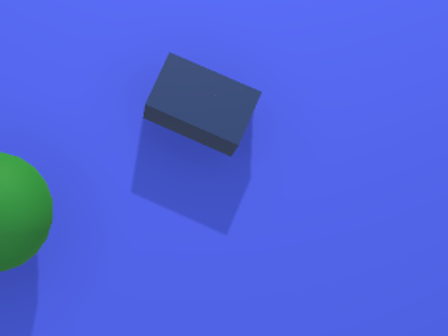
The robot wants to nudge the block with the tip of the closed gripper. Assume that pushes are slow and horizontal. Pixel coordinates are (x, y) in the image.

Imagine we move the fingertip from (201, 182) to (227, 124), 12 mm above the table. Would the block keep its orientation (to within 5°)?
No.
